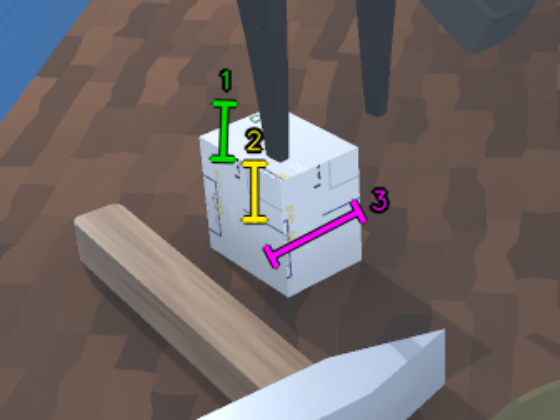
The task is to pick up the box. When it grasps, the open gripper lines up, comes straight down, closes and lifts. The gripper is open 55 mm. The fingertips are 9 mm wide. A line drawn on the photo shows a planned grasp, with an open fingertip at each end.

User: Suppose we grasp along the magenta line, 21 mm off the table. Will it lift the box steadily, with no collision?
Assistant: Yes.
